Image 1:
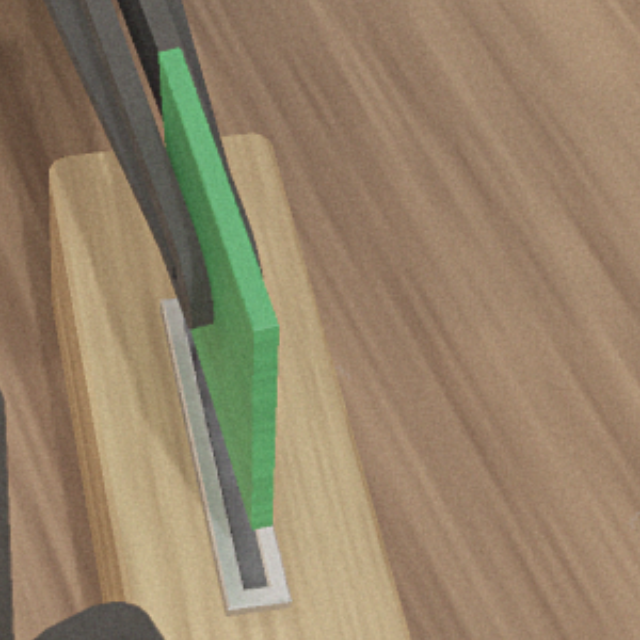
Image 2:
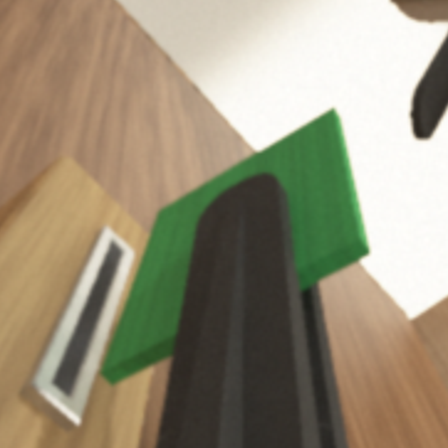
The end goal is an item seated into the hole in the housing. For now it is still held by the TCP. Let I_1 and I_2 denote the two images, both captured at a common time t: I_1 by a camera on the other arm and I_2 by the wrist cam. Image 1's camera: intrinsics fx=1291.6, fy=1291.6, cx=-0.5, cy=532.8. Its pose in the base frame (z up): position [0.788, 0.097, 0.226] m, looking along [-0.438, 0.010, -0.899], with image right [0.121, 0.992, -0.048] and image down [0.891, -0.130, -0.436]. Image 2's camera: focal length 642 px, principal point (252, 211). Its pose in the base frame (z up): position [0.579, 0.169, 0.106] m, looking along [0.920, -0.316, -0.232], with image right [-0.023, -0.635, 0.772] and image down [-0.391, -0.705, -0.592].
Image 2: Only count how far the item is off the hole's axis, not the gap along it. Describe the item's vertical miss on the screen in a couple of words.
Too far down
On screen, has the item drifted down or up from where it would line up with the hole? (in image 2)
Down
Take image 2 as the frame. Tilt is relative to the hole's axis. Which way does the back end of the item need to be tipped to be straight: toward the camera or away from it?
The back end needs to be tipped away from the camera.
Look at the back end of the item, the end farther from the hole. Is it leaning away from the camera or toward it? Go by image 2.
Toward it
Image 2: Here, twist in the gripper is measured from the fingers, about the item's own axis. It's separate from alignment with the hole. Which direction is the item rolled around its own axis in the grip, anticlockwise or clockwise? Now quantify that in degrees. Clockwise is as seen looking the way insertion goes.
Clockwise, 1.9°
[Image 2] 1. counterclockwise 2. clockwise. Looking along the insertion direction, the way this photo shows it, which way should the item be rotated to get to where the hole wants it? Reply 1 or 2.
2
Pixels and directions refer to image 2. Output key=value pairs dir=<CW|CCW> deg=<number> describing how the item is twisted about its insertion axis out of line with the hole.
dir=CCW deg=2.3
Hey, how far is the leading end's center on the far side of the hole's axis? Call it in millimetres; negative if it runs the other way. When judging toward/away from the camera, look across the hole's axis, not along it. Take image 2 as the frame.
-2.2
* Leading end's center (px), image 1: (219, 392)
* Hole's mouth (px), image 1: (222, 440)
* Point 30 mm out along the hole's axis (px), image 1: (245, 334)
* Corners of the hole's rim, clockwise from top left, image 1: (181, 310), (204, 308), (268, 584), (243, 588)
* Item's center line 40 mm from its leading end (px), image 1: (214, 204)
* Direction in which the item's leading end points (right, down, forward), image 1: [0.16, 0.52, 0.84]
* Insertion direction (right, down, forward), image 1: [0.05, 0.44, 0.90]
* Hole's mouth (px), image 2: (96, 303)
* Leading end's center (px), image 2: (138, 282)
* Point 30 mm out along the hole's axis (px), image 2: (214, 211)
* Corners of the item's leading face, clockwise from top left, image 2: (157, 210), (166, 220), (111, 386), (98, 374)
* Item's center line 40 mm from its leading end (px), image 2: (324, 178)
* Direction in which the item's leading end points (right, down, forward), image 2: [-0.83, 0.47, 0.30]
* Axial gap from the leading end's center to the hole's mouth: 10.7 mm
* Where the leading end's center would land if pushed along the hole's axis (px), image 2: (97, 314)
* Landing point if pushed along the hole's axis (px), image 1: (212, 427)
